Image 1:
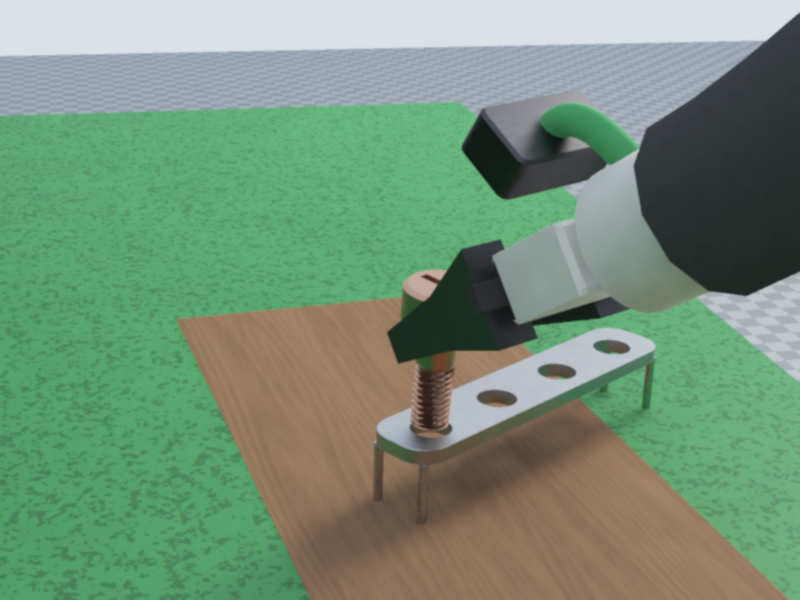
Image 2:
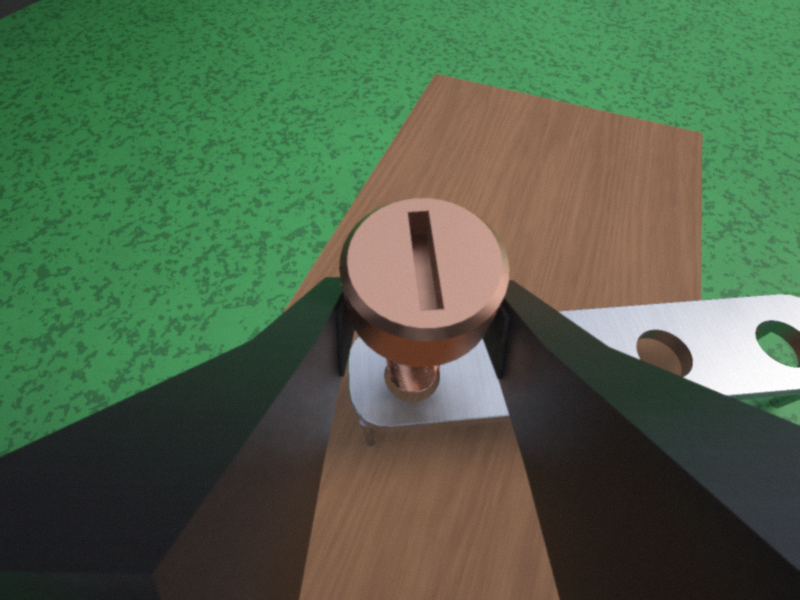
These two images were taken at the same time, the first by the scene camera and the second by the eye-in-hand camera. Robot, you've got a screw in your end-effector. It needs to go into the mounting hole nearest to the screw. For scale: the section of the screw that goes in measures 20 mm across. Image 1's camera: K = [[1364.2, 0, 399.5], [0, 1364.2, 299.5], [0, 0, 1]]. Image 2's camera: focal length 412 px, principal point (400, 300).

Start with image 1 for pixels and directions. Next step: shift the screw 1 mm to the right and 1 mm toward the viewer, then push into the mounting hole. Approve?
No. Swing the screw's tail end 3° to the left and 3° away from the viewer, pivoting on its tip. Then make that move, and push it straight in.
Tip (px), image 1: (429, 422)
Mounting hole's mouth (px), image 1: (431, 427)
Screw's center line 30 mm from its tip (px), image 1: (434, 369)
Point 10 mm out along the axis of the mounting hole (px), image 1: (431, 409)
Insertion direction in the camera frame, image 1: [-0.03, 0.93, 0.36]
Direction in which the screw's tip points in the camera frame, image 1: [-0.08, 0.91, 0.42]
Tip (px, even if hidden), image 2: (412, 368)
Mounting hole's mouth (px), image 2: (412, 374)
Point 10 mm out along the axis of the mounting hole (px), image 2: (413, 364)
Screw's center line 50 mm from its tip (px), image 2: (418, 310)
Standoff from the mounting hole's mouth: 2 mm
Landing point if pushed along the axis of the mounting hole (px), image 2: (412, 370)
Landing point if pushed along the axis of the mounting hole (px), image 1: (429, 426)
